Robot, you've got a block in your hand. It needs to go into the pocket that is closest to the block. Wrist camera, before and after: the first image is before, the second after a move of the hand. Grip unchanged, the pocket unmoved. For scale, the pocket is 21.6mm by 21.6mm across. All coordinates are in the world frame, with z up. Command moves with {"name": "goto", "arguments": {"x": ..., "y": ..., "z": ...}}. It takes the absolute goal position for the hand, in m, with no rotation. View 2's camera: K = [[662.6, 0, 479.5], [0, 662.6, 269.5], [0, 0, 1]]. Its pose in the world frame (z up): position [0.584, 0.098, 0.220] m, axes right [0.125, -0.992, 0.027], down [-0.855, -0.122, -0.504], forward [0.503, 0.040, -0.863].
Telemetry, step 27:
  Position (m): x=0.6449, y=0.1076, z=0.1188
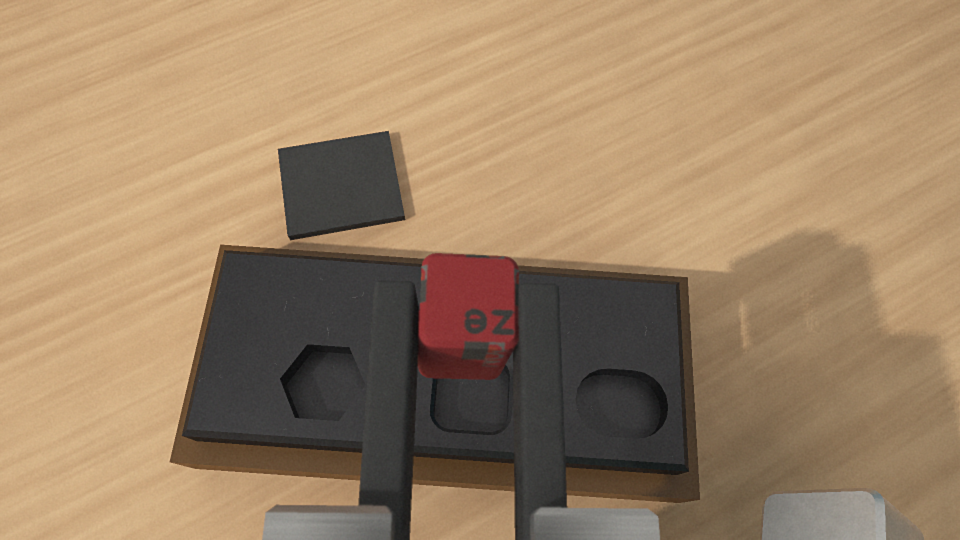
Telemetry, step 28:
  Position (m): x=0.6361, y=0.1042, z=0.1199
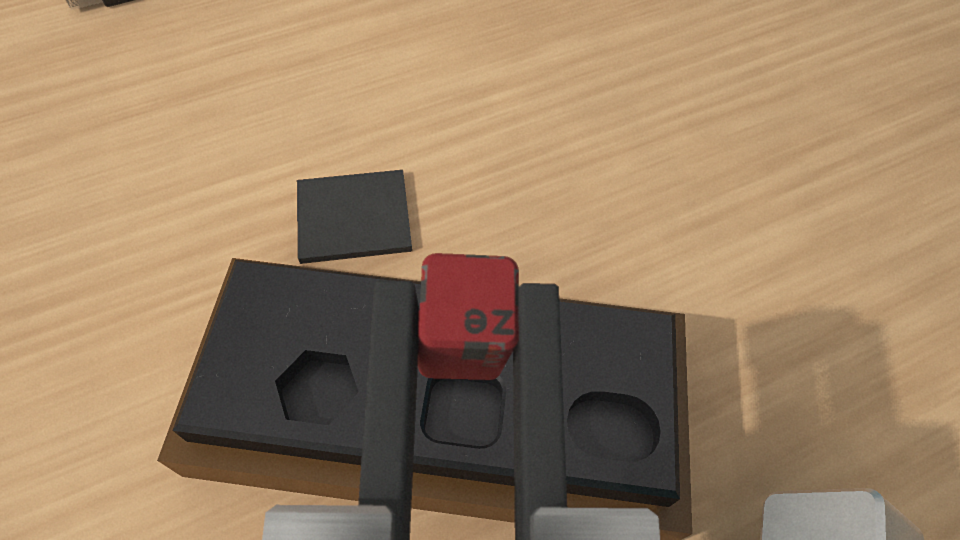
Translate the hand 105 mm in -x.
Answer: {"name": "goto", "arguments": {"x": 0.5311, "y": 0.1042, "z": 0.1199}}
